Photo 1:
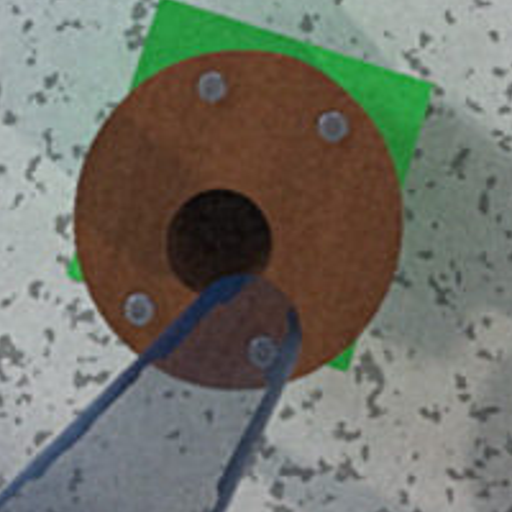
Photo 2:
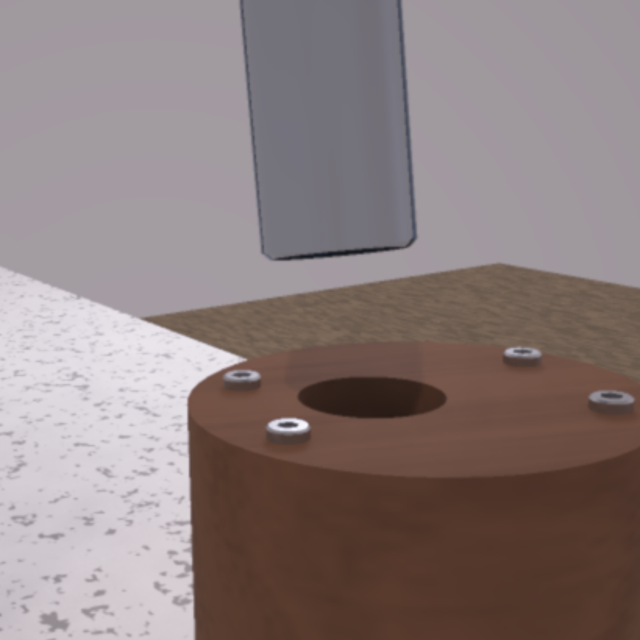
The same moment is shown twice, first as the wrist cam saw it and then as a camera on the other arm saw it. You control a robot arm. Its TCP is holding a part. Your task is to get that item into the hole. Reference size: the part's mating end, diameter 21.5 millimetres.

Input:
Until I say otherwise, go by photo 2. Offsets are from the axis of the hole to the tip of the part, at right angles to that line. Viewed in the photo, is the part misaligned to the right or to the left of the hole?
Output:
Left
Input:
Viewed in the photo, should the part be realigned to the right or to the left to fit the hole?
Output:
Right
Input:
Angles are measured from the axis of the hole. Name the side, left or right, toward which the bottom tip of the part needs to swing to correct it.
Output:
left
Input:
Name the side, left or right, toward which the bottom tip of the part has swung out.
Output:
right
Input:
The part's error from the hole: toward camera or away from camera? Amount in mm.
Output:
Toward camera, 12.5 mm.
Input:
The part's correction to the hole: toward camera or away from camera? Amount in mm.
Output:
Away from camera, 12.5 mm.
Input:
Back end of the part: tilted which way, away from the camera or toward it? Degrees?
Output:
Away from the camera, 6.9°
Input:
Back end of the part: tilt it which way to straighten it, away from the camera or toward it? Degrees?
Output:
Toward the camera, 6.9°
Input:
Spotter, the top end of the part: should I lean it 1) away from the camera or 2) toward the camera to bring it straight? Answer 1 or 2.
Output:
2
